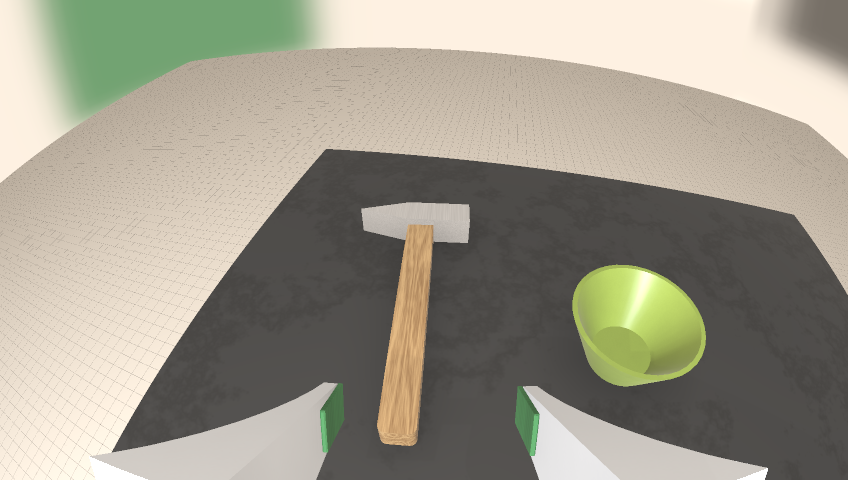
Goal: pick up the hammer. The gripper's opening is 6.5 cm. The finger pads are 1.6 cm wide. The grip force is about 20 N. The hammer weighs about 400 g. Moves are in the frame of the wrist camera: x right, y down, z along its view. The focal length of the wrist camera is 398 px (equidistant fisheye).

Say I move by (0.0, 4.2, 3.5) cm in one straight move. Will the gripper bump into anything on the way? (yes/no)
no
